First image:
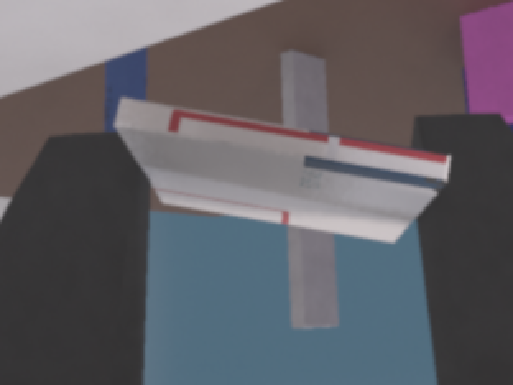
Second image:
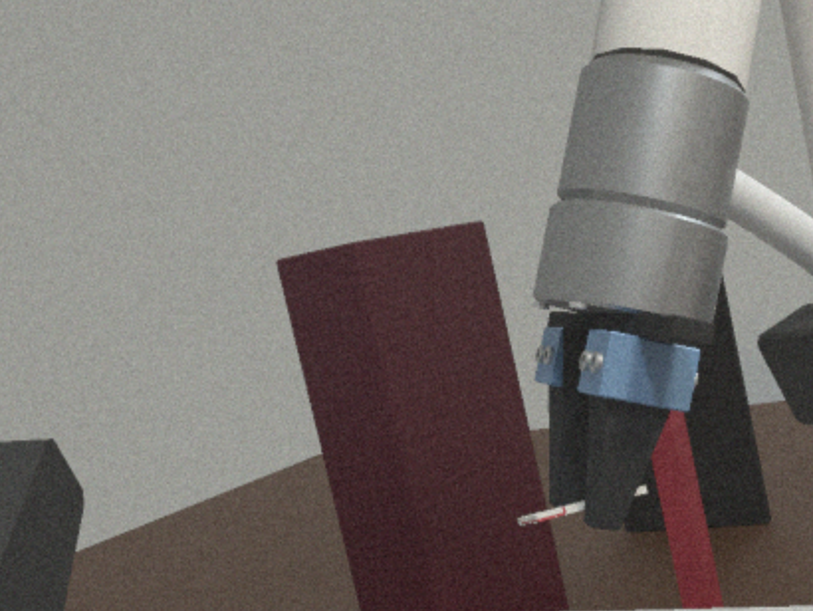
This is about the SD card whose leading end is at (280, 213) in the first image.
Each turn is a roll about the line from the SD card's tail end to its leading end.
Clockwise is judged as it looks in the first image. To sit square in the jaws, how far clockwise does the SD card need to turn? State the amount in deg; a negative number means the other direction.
-13

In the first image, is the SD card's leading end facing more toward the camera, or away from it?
away
